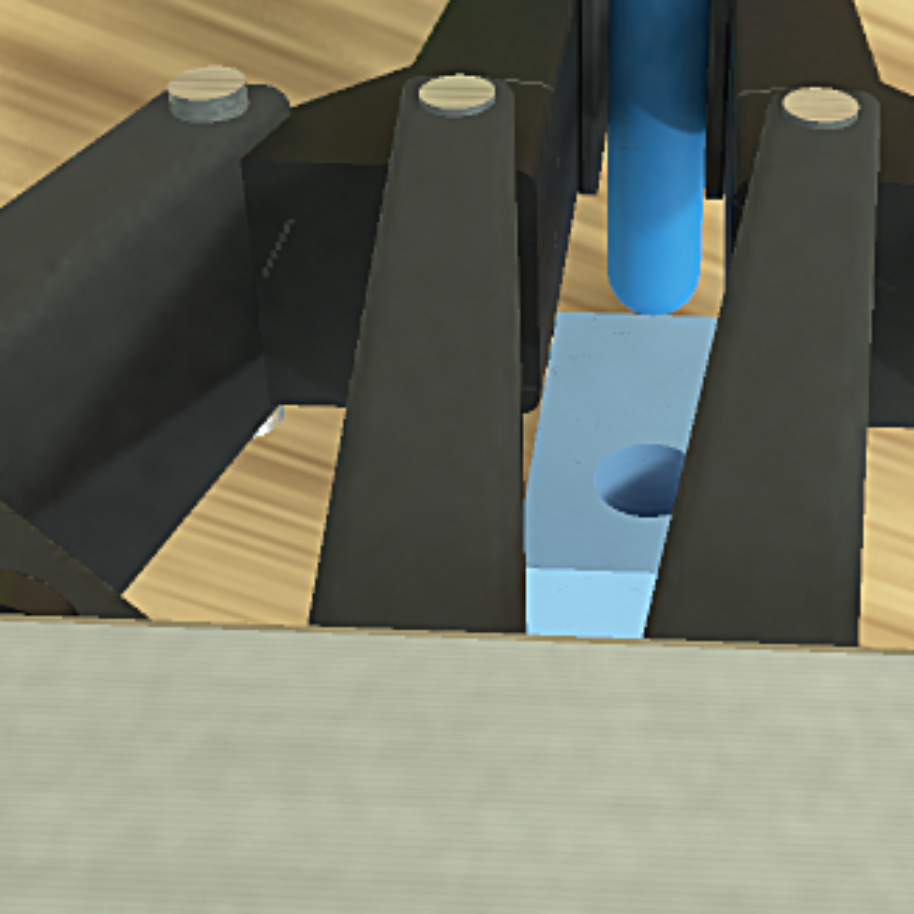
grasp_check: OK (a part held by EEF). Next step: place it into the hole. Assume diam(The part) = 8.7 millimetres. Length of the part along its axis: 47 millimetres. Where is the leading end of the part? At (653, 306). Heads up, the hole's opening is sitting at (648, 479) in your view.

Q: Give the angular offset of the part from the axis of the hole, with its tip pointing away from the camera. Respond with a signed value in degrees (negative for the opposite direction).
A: 0

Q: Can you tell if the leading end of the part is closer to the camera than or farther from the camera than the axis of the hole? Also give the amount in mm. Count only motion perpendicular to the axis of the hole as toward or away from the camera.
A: Farther, 2.1 mm

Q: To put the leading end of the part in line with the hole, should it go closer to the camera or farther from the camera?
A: Closer

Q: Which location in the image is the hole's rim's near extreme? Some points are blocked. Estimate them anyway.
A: (648, 517)

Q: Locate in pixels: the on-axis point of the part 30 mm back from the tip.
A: (659, 14)

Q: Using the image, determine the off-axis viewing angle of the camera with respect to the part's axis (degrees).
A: 55°

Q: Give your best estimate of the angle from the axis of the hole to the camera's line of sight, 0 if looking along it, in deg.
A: 49°

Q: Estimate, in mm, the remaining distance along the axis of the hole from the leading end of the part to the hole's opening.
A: 19.1 mm

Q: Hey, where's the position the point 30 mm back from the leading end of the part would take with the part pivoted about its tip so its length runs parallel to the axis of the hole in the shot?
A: (659, 14)

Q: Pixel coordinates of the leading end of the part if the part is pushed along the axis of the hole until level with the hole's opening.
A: (649, 465)
